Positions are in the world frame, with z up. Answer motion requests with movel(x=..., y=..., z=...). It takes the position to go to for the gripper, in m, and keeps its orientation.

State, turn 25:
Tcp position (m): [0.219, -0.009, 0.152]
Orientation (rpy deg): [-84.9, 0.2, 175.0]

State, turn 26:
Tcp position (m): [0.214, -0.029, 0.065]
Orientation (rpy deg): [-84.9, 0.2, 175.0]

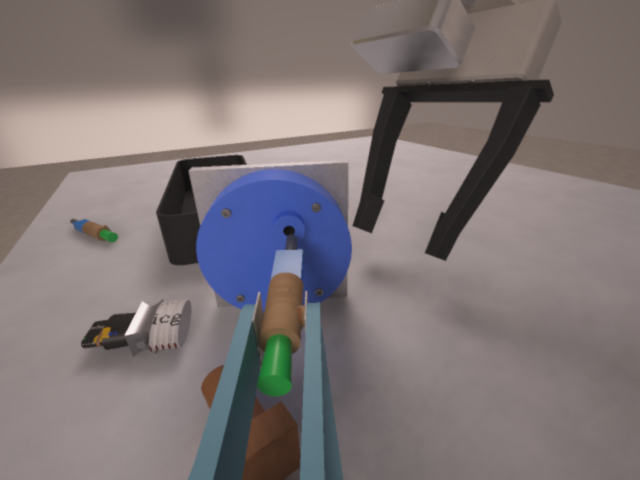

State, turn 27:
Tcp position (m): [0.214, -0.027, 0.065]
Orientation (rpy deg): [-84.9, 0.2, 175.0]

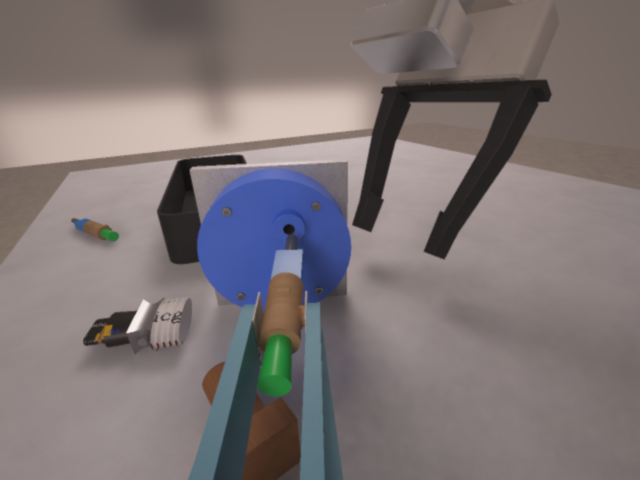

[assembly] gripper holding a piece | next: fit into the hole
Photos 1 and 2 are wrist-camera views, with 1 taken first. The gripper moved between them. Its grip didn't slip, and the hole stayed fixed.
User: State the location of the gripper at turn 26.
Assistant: [0.214, -0.029, 0.065]
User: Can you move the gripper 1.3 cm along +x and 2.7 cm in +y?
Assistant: movel(x=0.227, y=0.000, z=0.065)
